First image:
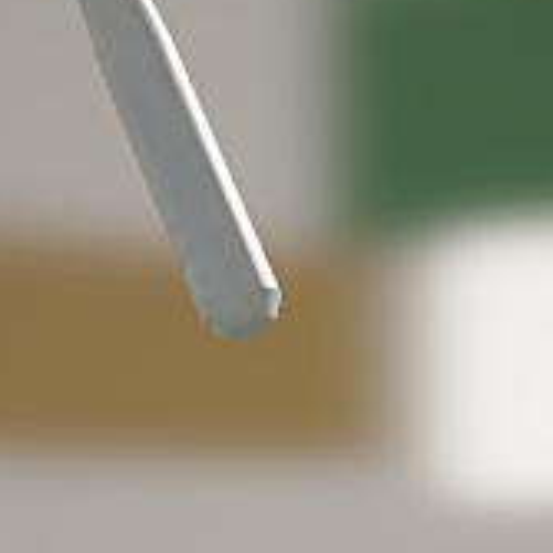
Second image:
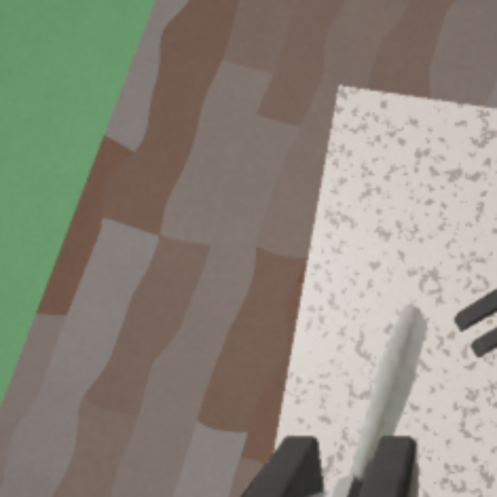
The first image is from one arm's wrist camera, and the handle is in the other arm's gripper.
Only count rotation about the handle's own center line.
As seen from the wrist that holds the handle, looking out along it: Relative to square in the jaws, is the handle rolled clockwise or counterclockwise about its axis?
Counterclockwise
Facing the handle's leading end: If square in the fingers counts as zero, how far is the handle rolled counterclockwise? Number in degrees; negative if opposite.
-19
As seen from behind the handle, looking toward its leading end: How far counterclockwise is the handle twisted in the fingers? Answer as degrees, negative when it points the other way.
+19
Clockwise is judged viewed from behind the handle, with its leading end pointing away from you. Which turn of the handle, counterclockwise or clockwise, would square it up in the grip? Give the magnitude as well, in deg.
Clockwise, 19°
